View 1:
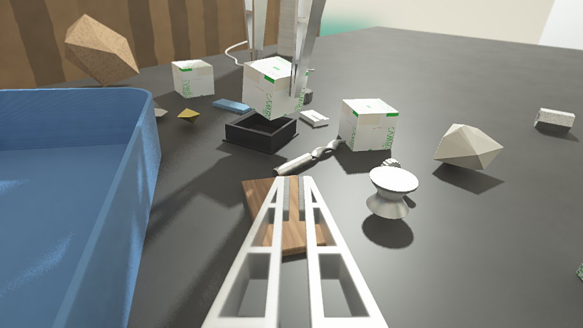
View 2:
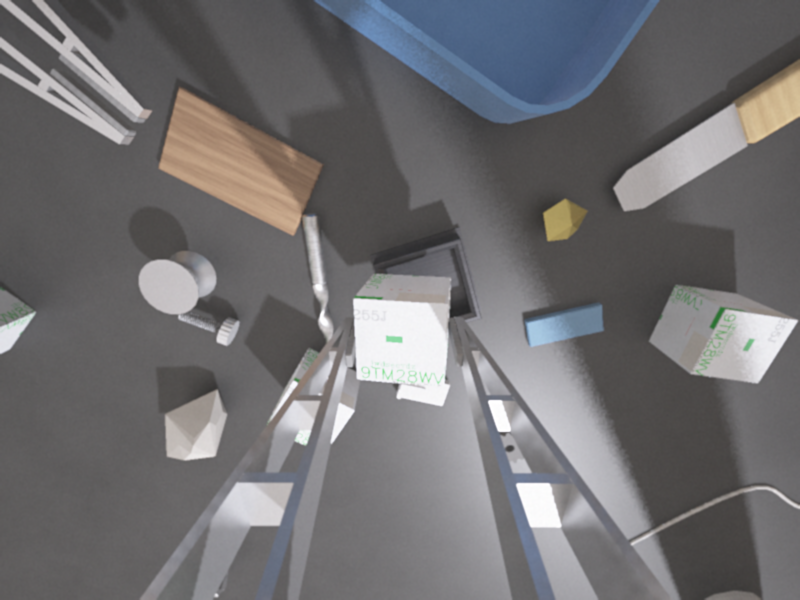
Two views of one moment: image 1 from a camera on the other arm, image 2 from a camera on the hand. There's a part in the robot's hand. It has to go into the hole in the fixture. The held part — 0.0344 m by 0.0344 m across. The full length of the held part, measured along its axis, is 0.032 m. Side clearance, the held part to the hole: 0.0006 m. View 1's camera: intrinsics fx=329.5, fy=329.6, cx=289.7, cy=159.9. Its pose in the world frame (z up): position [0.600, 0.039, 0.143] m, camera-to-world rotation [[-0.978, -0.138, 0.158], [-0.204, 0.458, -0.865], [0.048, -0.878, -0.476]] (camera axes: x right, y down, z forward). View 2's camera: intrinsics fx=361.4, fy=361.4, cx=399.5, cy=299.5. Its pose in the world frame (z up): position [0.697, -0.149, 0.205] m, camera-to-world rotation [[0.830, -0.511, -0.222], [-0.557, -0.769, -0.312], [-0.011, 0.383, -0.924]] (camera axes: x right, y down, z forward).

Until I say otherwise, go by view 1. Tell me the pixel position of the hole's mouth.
[261, 121]
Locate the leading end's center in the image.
[272, 106]
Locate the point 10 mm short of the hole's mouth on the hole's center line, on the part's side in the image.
[262, 109]
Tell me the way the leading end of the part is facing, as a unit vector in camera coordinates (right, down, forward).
[-0.13, 0.80, 0.58]
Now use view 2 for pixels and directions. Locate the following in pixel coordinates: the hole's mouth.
[428, 293]
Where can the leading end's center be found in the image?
[411, 311]
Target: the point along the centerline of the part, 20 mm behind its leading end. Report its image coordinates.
[404, 330]
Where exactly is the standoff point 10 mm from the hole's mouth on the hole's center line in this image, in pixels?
[430, 301]
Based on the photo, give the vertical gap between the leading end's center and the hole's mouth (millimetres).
15.1
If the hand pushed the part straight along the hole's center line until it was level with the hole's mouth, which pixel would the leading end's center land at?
[410, 298]
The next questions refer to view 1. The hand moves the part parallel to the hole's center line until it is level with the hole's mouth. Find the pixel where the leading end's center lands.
[271, 123]
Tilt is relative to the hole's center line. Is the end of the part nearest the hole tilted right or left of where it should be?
left
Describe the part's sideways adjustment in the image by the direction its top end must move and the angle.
Left, 4.4°
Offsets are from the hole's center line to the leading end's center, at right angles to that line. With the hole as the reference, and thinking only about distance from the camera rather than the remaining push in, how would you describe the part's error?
Closer to the camera than the target
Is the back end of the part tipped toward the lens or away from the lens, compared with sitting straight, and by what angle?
Toward the lens, 7.8°
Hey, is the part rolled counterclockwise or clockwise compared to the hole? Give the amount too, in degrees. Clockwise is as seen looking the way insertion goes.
17.9 degrees clockwise
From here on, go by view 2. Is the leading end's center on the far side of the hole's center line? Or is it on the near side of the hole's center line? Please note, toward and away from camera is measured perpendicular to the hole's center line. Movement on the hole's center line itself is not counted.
far side
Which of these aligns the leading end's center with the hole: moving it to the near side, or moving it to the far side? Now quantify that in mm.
2.0 mm to the near side
